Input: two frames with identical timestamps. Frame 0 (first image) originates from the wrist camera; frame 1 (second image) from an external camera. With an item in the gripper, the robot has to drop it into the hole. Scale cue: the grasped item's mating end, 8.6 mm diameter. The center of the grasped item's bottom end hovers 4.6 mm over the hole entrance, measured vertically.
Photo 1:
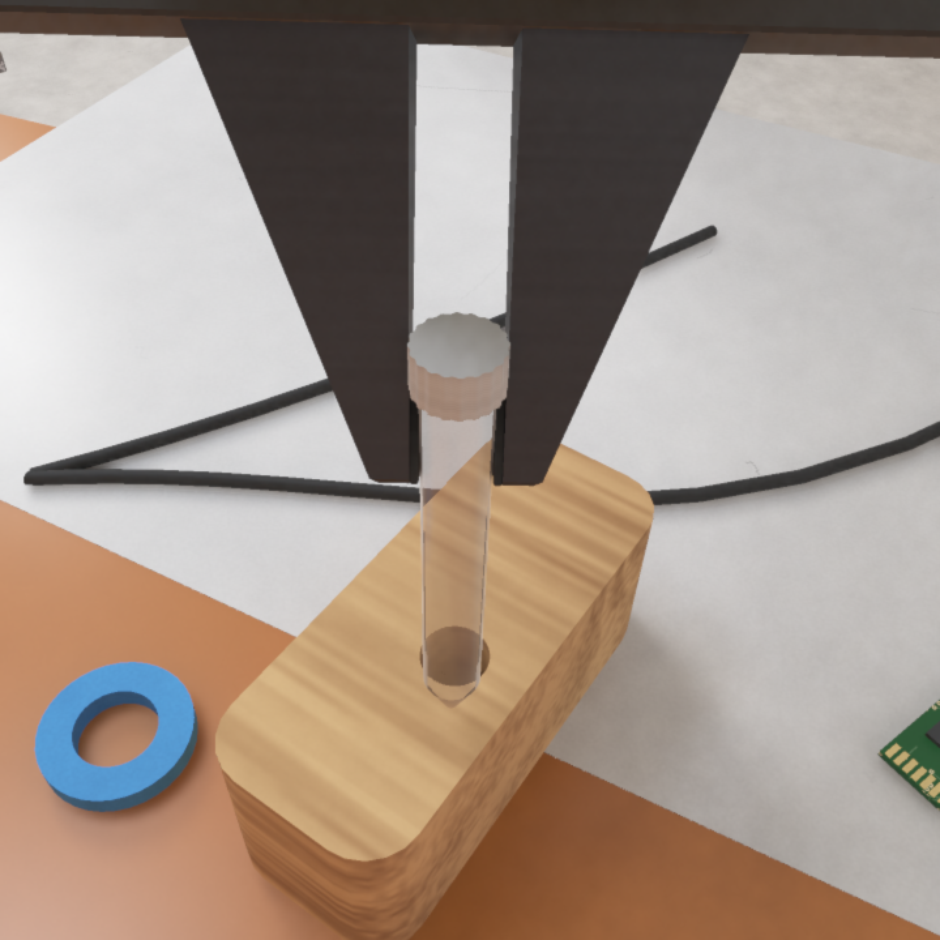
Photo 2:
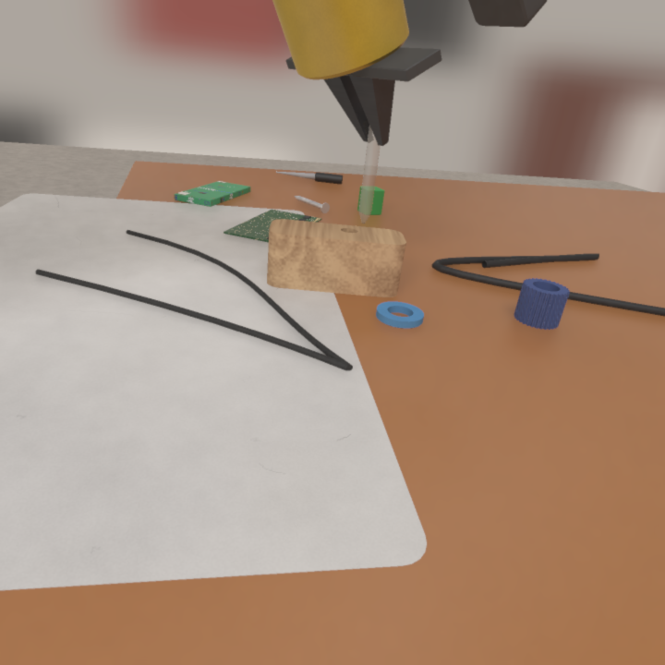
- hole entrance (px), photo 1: (454,655)
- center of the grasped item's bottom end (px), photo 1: (451,701)
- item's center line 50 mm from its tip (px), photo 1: (455,484)
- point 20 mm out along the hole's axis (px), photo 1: (456,582)
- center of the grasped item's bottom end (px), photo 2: (363,222)
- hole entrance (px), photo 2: (349,230)
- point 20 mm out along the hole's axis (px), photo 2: (352,201)
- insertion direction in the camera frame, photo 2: [-0.10, 0.89, 0.45]
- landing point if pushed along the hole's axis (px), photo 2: (362,229)
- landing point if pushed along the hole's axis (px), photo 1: (450,716)

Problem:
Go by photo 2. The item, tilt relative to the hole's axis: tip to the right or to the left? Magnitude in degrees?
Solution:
0°

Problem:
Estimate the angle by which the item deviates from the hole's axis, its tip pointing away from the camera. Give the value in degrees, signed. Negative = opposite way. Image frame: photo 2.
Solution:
0

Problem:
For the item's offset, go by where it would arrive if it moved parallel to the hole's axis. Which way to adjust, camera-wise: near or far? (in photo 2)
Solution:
Near.
